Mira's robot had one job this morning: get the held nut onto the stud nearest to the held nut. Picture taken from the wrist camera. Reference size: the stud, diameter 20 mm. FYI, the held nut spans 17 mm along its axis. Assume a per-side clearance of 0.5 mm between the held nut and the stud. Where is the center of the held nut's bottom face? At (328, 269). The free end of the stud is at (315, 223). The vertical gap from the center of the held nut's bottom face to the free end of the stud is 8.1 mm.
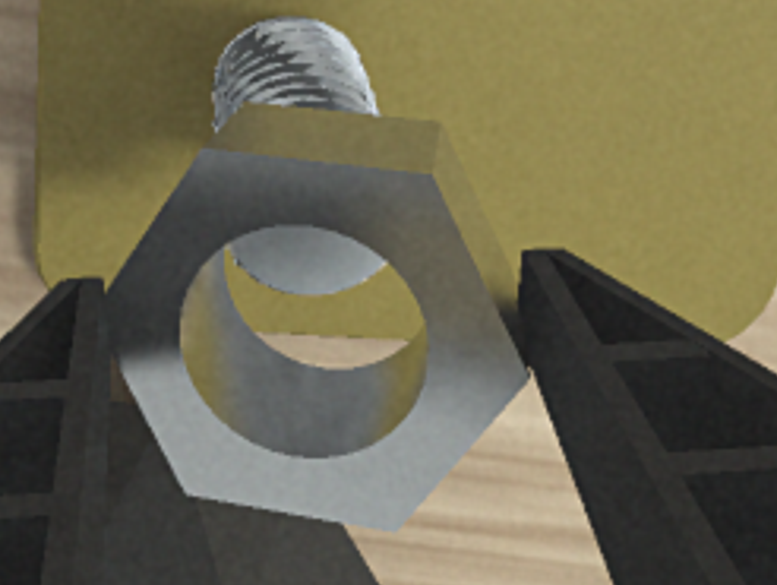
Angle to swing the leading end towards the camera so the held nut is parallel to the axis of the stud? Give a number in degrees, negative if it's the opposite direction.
+16
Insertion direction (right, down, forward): [-0.03, -0.47, 0.88]
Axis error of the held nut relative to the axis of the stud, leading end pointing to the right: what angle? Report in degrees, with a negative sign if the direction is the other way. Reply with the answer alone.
+12
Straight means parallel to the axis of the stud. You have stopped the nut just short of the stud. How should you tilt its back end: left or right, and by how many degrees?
Right, 12°
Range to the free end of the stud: 11.9 cm
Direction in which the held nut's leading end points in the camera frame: [0.24, -0.24, 0.94]
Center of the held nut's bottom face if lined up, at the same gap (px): (325, 269)
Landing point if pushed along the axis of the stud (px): (319, 223)
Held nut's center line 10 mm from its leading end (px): (313, 310)
